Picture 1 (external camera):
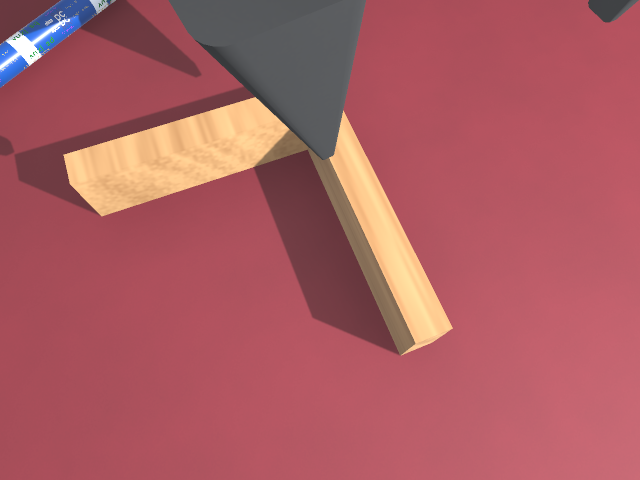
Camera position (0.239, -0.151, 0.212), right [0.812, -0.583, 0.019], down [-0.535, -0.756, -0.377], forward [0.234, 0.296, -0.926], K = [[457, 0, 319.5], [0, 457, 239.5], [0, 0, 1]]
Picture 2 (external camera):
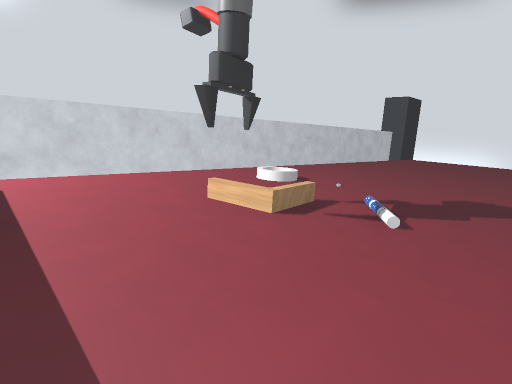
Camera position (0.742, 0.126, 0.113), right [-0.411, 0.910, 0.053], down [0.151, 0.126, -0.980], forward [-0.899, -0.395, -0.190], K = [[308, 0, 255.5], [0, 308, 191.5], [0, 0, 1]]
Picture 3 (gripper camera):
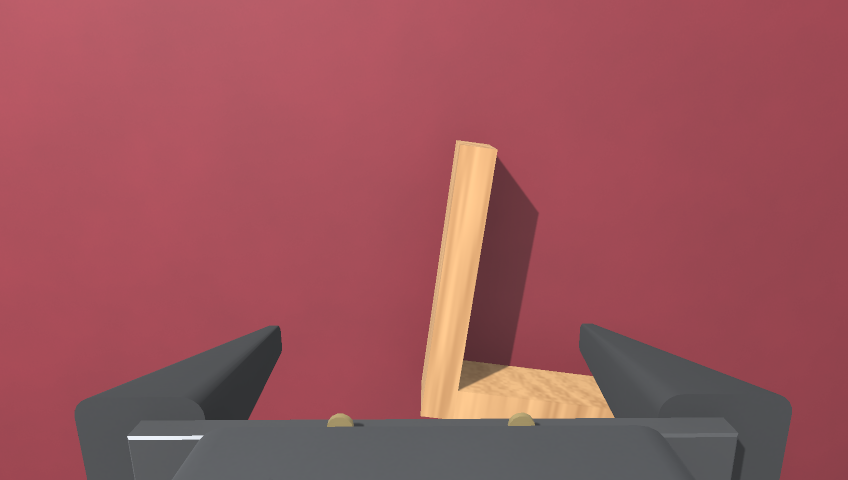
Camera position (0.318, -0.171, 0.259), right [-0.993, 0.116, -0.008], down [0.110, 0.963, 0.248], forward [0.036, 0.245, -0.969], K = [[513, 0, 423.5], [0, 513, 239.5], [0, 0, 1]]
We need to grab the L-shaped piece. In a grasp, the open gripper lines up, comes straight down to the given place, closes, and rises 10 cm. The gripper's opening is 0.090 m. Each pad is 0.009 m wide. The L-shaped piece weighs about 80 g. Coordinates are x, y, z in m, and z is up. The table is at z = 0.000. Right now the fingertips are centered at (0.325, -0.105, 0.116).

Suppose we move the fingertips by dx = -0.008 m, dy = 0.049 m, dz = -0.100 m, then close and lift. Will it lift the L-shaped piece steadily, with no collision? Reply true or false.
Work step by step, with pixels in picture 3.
Open fingertips: (367, 340) and (542, 339)
Their height above the table: 0.016 m
Way in: clear.
The fingers overlap it by 0.017 m from their tips.
Width at the pads: 0.017 m
Once gripped, the pads press on it about 5° from head-on.
Weight: about 80 g
Center of mass: (503, 336), 0.029 m horizontally from the middle of where it's gripped
The pads can hold that.
Answer: true
